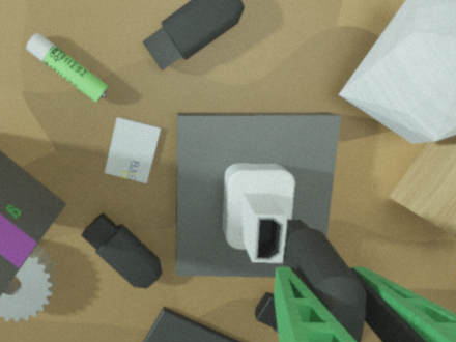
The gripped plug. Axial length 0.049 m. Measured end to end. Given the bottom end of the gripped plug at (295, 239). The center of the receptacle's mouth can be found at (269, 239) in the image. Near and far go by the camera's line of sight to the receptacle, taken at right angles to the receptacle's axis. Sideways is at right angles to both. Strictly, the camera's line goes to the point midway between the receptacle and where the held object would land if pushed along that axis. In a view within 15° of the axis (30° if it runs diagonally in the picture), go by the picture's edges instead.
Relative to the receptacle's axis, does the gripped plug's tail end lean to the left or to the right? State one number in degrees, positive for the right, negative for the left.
-4
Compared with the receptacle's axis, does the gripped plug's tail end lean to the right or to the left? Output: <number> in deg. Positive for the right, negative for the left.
-4
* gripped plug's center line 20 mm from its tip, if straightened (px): (316, 267)
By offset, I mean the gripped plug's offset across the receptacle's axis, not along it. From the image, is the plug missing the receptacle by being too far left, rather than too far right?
No
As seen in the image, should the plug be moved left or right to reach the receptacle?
Left
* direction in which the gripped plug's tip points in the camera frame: [0.12, -0.24, 0.96]
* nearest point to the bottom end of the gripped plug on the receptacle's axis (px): (276, 250)
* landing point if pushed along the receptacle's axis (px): (287, 228)
